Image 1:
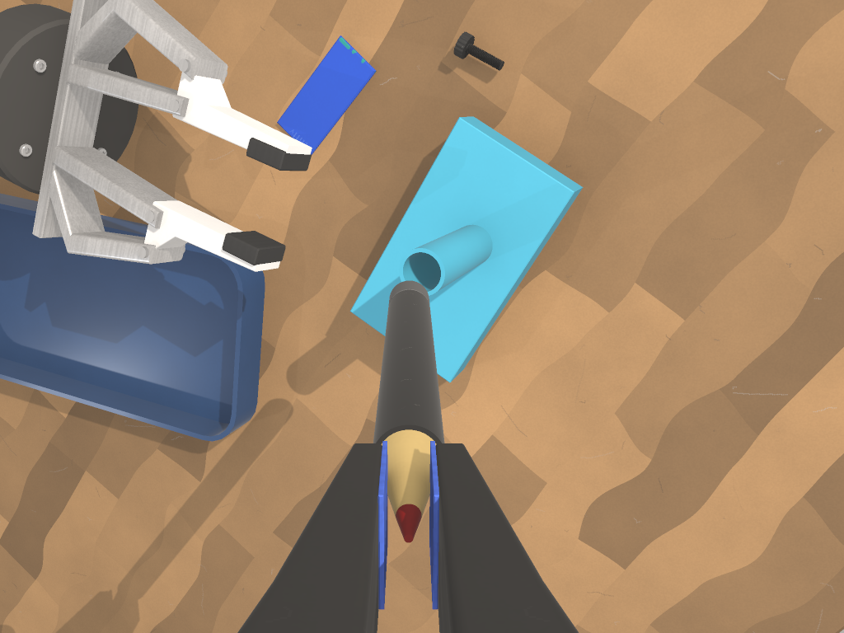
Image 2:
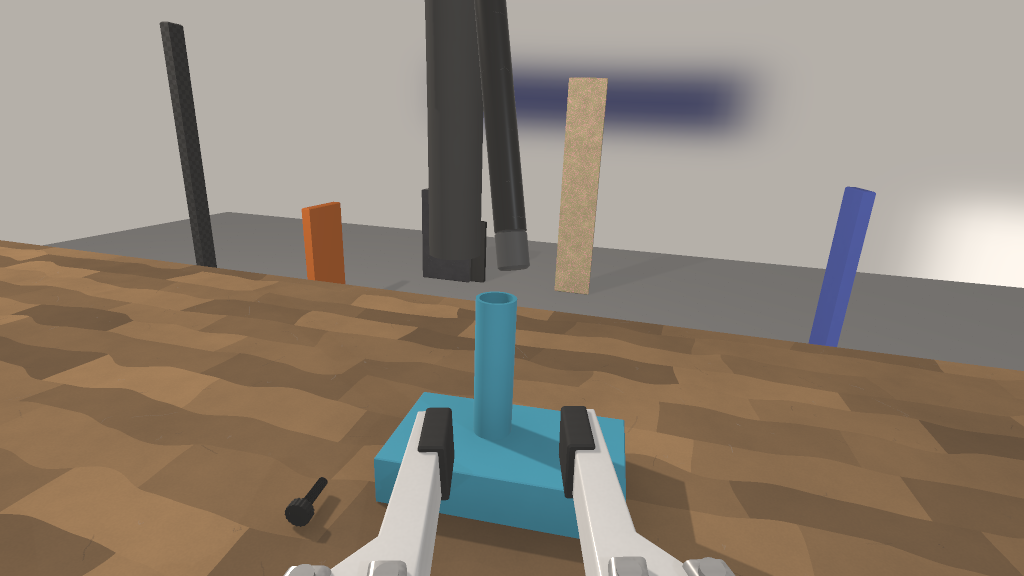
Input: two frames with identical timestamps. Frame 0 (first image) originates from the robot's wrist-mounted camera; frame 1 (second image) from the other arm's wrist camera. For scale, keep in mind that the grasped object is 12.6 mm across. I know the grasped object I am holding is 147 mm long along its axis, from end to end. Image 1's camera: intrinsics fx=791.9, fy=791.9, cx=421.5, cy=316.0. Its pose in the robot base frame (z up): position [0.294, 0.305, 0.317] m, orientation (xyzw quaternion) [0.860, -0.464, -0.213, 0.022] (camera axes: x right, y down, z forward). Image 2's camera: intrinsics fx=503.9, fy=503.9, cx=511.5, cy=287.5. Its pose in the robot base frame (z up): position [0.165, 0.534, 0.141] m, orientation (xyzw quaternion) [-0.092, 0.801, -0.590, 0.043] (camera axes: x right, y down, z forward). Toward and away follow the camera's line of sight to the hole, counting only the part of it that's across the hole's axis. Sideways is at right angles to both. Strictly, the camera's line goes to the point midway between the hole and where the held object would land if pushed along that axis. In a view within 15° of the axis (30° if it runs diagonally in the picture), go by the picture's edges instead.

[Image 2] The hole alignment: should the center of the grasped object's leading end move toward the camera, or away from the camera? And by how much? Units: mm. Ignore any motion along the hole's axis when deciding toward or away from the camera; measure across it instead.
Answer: toward, 2.0 mm
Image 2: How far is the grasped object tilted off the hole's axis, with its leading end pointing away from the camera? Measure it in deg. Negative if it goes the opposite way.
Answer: -20
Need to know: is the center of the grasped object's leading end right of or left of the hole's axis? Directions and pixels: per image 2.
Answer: right
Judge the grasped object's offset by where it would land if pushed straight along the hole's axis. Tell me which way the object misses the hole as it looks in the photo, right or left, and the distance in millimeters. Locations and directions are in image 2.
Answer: Right, 6.3 millimeters
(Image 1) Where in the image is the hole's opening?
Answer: (421, 272)
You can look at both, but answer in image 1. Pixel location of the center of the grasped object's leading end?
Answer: (409, 299)
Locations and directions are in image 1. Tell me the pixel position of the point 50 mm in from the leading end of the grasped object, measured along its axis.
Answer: (409, 343)
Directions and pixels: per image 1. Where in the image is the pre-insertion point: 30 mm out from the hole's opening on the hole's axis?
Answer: (386, 291)
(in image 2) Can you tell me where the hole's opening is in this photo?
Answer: (496, 297)
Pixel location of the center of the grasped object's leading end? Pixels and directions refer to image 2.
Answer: (513, 269)
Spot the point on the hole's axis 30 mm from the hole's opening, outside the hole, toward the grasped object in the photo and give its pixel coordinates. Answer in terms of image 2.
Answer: (499, 220)
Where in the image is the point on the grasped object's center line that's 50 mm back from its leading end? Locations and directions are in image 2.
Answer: (502, 141)
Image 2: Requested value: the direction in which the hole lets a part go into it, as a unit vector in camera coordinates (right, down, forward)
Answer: [-0.04, 0.95, 0.30]
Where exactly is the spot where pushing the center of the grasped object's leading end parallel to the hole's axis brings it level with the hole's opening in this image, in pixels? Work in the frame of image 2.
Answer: (512, 296)
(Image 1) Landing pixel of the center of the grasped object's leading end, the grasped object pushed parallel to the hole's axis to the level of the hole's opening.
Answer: (421, 292)
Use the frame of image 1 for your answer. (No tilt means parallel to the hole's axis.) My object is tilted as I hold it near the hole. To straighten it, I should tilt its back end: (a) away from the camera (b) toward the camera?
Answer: a
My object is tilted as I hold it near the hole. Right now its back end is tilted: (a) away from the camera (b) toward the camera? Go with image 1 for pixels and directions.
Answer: b
